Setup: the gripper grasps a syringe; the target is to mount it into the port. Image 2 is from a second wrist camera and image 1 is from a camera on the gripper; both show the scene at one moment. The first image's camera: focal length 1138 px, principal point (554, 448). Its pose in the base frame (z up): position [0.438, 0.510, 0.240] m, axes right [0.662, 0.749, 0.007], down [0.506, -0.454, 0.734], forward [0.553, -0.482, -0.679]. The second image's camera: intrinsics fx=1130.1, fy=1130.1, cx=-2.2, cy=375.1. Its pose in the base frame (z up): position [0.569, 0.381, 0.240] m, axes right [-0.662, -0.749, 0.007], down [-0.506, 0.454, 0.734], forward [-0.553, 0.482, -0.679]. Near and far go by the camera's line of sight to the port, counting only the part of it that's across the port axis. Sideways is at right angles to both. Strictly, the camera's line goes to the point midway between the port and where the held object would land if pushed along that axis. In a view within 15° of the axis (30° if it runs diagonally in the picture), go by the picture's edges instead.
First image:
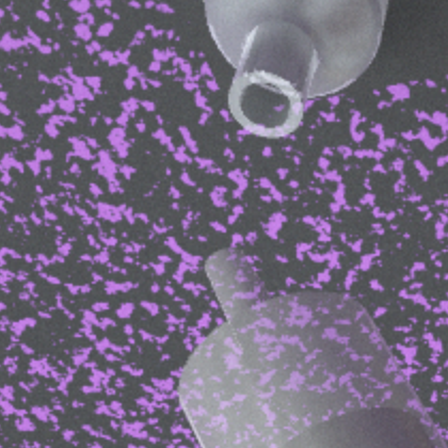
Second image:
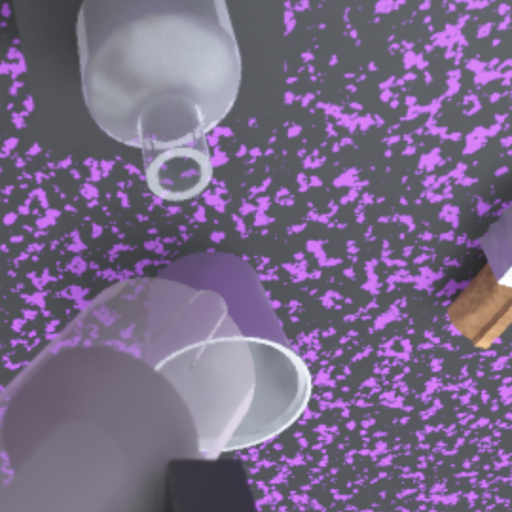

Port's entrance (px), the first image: (265, 105)
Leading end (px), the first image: (225, 262)
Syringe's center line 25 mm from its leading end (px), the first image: (312, 426)
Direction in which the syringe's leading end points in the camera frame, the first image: [-0.49, -0.77, 0.41]
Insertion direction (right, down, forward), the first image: [-0.01, -0.73, 0.68]
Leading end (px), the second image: (209, 306)
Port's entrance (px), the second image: (179, 174)
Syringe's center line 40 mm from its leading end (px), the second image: (75, 472)
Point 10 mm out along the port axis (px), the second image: (187, 217)
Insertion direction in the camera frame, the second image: [-0.01, -0.73, 0.68]
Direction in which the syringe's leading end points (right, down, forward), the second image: [0.48, -0.47, 0.74]
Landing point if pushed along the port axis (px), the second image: (181, 162)
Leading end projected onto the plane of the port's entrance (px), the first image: (268, 120)
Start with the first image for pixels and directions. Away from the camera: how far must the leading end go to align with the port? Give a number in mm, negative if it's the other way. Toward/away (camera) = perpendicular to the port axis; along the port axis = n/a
-2
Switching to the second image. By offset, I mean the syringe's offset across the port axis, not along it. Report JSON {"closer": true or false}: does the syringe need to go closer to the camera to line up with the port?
{"closer": false}
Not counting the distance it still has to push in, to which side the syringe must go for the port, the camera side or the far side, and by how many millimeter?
To the far side, 2 mm.
